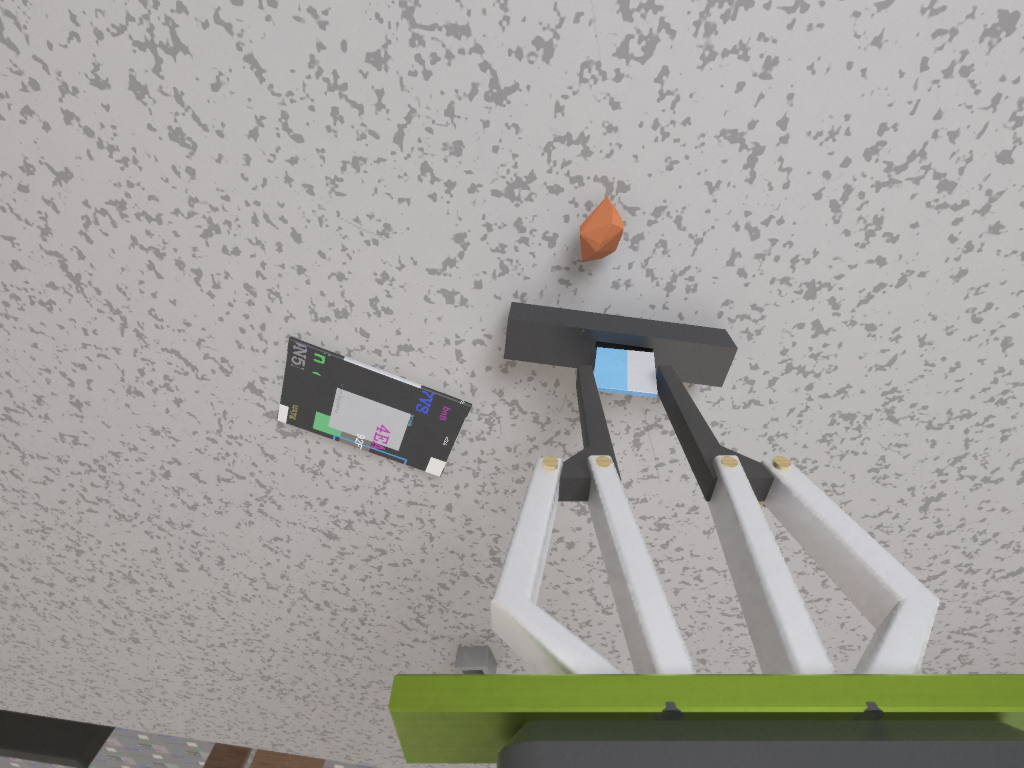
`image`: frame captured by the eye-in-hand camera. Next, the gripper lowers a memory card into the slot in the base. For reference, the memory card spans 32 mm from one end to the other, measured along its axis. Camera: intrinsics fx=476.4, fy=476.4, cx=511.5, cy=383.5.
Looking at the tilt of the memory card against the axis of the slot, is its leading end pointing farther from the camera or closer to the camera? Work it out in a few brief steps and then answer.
Leading end at (624, 351)
30 mm back along its center line: (624, 389)
If it were straight, that would be at (633, 390)
The difference has a component of 2.5 px closer to the camera
At about 2.17 px/mm, that's 2.5 / 2.17 = 1.2 mm
Its rear end leans asin(1.2 / 30) = 2° that way, so its leading end points farther from the camera
Answer: Farther
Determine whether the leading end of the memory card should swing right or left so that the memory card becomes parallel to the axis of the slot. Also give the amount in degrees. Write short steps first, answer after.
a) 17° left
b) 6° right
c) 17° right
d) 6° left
Leading end at (624, 351)
30 mm back along its center line: (624, 389)
If it were straight, that would be at (633, 390)
The difference has a component of 9.0 px left
At about 2.7 px/mm, that's 9.0 / 2.7 = 3.3 mm
Its rear end leans asin(3.3 / 30) = 6° that way, so its leading end points right
Answer: d
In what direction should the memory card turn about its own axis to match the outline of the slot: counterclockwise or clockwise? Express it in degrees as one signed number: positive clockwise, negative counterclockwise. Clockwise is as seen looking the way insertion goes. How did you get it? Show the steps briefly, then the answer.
Across its leading end, its midline runs from (596, 349) to (653, 354)
Matched to the slot, that would run from (597, 346) to (652, 356)
So it's rolled about 6° counterclockwise
Answer: 6
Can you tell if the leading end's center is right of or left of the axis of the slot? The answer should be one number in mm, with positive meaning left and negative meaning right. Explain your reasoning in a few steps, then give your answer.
Leading end at (624, 351), slot at (623, 348)
Gap along the axis ≈ 3.3 mm
Pushed straight in, it lands at (624, 348)
Its miss has a component of 0.2 px right
Scale that way ≈ 2.35 px/mm
Offset = 0.2 / 2.35 = 0.1 mm
Answer: -0.1
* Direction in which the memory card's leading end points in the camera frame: [0.20, -0.53, 0.82]
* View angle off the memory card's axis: 28°
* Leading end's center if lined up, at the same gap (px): (624, 351)
